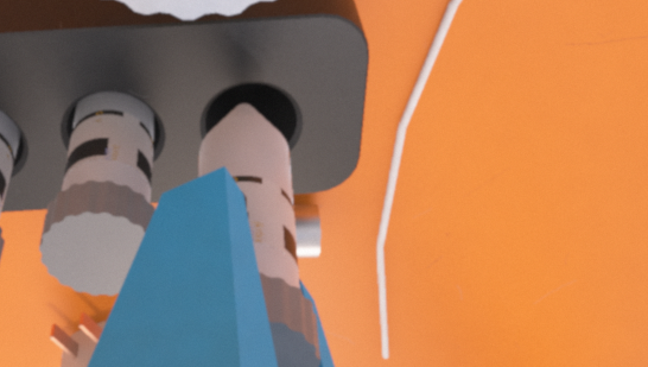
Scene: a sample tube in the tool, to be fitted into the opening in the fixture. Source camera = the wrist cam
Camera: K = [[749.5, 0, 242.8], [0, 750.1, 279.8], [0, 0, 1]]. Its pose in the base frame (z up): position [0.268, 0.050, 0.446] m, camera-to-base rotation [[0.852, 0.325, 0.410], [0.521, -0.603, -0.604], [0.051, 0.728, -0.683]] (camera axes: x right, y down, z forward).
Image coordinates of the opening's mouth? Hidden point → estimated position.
(251, 126)

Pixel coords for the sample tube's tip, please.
(244, 113)

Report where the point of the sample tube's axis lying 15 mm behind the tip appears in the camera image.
(244, 151)

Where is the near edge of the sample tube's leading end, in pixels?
(243, 103)

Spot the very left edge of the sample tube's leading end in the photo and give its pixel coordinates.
(233, 113)

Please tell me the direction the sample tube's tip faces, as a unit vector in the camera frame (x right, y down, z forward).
[0.00, -0.70, 0.71]

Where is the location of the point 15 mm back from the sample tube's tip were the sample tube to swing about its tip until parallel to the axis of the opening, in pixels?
(247, 153)

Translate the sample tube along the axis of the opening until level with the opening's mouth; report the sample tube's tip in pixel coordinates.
(243, 99)

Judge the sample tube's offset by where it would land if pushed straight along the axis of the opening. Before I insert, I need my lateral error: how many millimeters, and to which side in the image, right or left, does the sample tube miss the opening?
1.4 mm, left

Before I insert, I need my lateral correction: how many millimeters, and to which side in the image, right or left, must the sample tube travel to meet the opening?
1.4 mm, right

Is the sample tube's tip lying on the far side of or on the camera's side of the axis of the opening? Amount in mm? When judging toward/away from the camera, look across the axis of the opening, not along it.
7.5 mm to the camera's side

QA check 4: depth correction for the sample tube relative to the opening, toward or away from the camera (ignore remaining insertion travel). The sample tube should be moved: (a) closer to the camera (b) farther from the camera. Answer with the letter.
b

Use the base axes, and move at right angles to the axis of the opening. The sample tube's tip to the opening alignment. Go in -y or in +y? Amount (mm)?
5.3 mm -y

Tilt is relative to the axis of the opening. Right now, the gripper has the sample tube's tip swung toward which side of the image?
Right

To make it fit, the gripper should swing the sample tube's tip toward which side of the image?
Left

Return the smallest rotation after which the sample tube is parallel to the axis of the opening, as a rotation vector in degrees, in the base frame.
[0, 4, 0]

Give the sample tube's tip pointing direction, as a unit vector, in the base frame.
[0.06, -0.01, -1.00]

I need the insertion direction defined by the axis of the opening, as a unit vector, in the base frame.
[0.00, 0.00, -1.00]
